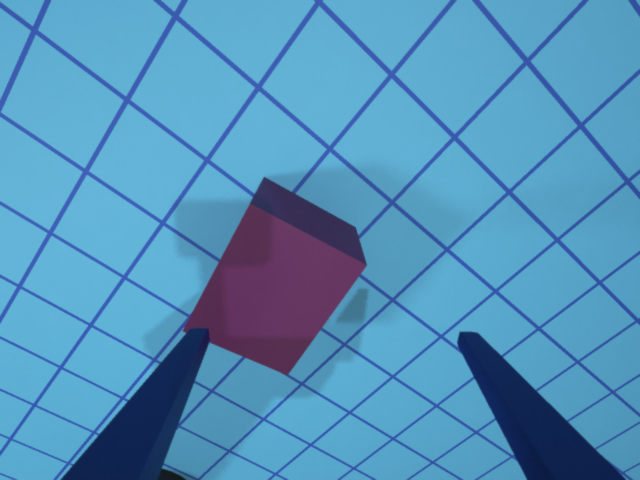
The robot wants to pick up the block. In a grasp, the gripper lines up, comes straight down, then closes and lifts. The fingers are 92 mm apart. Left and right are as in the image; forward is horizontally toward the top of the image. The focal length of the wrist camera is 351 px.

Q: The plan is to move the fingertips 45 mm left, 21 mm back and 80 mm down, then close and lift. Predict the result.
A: A finger hits the block on the way in.

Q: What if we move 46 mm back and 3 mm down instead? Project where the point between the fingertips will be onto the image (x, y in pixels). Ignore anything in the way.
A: (332, 414)

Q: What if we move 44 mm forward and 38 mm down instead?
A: (331, 190)
